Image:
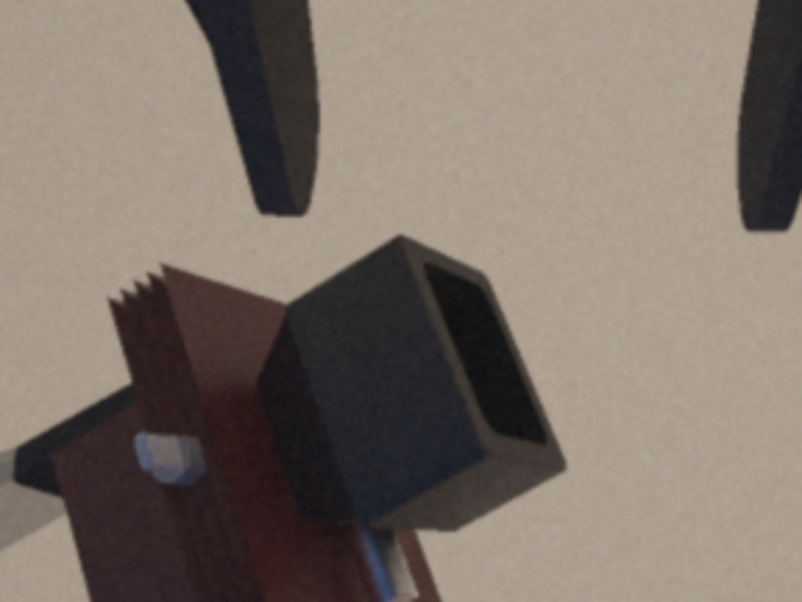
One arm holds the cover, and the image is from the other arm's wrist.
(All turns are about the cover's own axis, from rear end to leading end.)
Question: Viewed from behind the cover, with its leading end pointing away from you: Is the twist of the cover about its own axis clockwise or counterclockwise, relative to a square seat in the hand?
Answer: clockwise
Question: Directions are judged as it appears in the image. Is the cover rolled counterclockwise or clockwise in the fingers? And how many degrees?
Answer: counterclockwise, 15°
